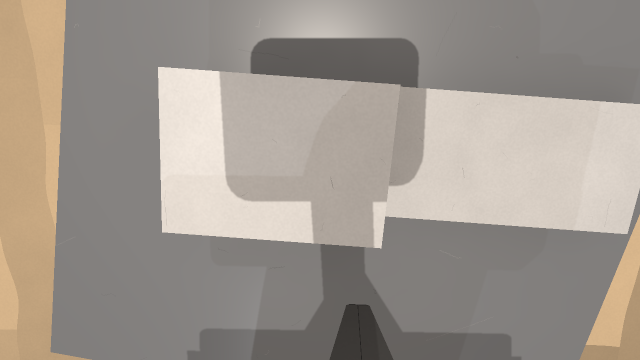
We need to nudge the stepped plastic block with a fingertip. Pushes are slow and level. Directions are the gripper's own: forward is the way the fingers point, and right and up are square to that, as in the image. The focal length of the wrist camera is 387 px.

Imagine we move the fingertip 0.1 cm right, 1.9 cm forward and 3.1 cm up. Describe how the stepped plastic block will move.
It slides along with almost no turn.

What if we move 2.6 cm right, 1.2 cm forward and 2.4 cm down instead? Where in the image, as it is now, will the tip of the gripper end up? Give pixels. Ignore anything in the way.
(421, 310)

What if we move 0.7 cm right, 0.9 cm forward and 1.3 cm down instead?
(373, 303)

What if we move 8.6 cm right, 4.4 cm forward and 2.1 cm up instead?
(604, 162)

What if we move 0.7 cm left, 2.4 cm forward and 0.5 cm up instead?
(334, 234)

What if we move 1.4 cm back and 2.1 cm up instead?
(365, 320)
